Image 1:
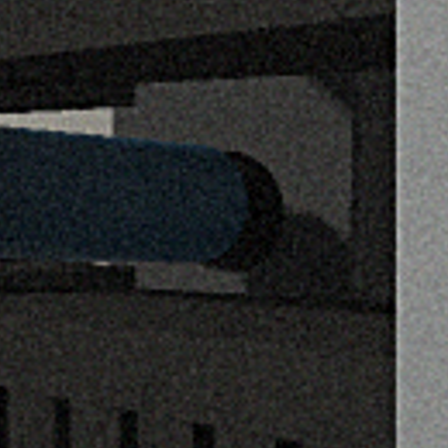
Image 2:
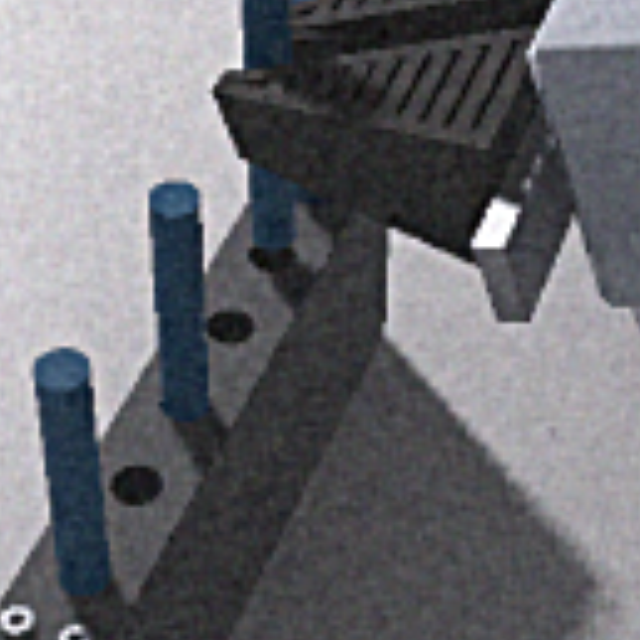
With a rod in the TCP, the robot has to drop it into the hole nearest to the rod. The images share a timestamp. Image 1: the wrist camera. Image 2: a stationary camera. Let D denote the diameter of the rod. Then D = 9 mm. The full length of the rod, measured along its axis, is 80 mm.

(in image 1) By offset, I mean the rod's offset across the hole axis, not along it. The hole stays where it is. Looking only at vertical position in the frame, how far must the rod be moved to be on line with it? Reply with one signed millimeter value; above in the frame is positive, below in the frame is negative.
-0.7 mm

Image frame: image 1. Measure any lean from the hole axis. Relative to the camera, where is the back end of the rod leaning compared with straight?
Away from the camera

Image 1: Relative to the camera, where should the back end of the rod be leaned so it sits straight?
Toward the camera

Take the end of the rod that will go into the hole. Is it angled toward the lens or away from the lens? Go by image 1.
Toward the lens
